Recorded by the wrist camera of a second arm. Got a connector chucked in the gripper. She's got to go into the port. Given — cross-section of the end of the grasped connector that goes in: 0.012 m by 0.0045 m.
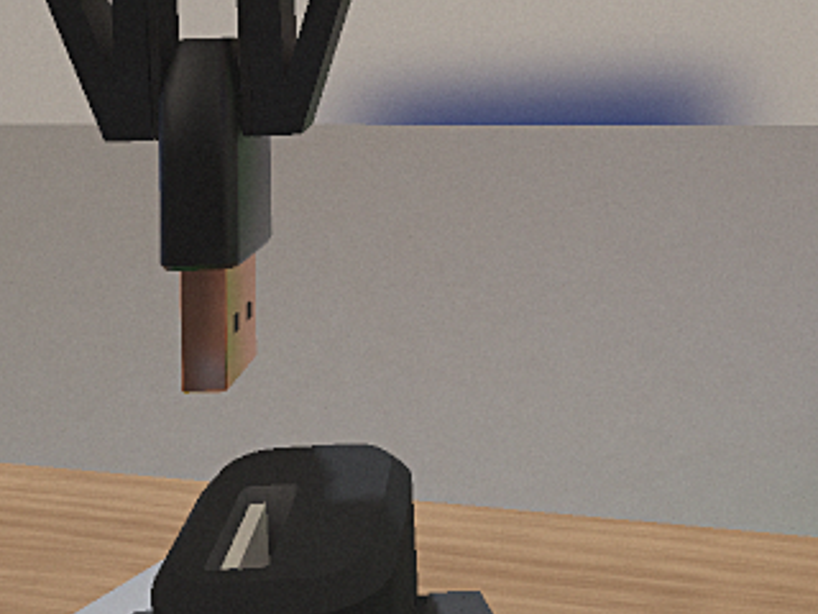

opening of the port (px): [254, 524]
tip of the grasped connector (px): [221, 374]
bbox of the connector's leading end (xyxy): [180, 357, 257, 394]
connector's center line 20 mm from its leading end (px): [218, 175]
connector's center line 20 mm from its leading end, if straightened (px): [208, 179]
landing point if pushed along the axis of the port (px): [223, 417]

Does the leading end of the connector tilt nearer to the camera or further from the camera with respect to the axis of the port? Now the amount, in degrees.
6° nearer

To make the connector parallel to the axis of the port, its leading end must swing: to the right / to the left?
right

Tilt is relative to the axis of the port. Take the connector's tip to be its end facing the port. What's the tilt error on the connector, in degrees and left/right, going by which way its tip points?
3° left

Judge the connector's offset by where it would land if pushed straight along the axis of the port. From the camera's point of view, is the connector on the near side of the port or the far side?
The far side.

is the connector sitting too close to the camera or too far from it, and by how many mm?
too far from the camera, 22.1 mm

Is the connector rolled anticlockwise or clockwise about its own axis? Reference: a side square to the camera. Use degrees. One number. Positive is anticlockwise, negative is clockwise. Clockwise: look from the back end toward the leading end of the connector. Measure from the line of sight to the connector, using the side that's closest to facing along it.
-15

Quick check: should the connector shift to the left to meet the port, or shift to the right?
It should shift to the right.
